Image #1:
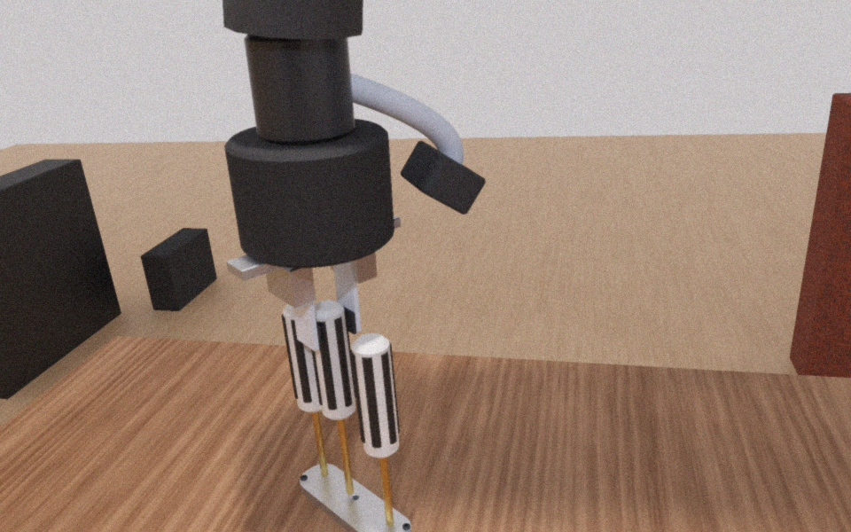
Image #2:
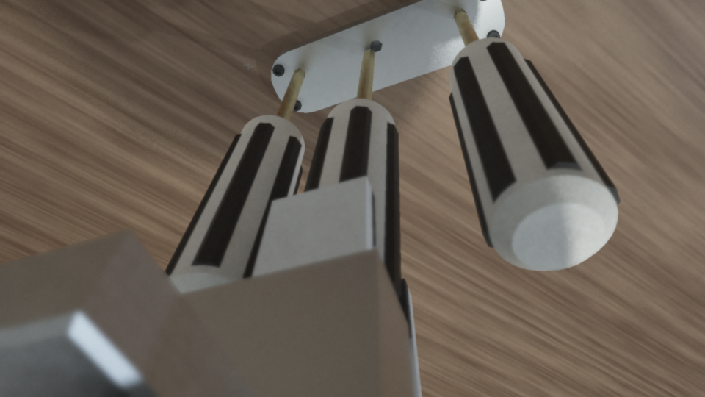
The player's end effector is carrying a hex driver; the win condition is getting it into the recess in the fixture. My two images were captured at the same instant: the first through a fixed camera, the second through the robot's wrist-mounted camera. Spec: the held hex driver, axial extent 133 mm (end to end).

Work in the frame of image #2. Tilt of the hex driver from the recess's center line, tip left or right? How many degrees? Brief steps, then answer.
Tip at x=369, y=54
50 mm back along its center line: x=362, y=110
If it were straight, that would be at x=364, y=111
The difference has a component of 2.0 px left
At about 3.26 px/mm, that's 2.0 / 3.26 = 0.6 mm
Its rear end leans asin(0.6 / 50) = 1° that way, so its tip points right
Final answer: 1 degree right
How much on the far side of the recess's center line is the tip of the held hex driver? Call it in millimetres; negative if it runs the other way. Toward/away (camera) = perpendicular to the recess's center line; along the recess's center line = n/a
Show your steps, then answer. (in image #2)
Image #2: tip at x=369, y=54, recess at x=376, y=46
Image #1: tip at x=350, y=492, recess at x=355, y=497
Let g be the gap along the axis, d the offset away from image #2's camera, and s the offset to the right in image #2
s ≈ -2.5 mm
In image #2 it looks 3.3 mm out along the axis: 0.32 g + 0.95 d + 0.02 s = 3.3
In image #1 it looks 3.4 mm out along the axis: 0.76 g - 0.11 d - 0.65 s = 3.4
Solving: g = 2.7 mm, d = 2.6 mm
Final answer: +2.6
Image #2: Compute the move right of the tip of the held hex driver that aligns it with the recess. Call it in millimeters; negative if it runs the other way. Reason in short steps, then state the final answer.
Tip at x=369, y=54, recess at x=376, y=46
Gap along the axis ≈ 2.8 mm
Pushed straight in, it lands at x=369, y=52
Its miss has a component of 6.4 px left
Scale that way ≈ 2.54 px/mm
Offset = 6.4 / 2.54 = 2.5 mm
Final answer: +2.5
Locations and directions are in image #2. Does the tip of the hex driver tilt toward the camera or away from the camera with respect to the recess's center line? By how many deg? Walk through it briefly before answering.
If it were straight, the hex driver would be seen about 20° from end-on
It's seen about 19° from end-on
Its rear end leans 20 - 19 = 1° toward the camera, so its tip points away from the camera
Final answer: 1 degree away
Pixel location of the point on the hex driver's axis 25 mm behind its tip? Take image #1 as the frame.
x=346, y=461
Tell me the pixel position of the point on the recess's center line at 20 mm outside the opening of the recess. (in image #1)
x=352, y=472
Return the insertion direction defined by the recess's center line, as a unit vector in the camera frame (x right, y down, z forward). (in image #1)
[0.06, 0.92, 0.39]
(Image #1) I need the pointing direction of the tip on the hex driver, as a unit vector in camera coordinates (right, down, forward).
[0.07, 0.92, 0.38]
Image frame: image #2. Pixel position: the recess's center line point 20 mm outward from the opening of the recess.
x=375, y=64
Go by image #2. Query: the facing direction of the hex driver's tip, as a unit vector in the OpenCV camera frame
[0.07, -0.58, 0.81]
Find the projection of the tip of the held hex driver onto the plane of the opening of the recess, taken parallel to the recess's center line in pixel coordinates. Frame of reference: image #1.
x=350, y=496
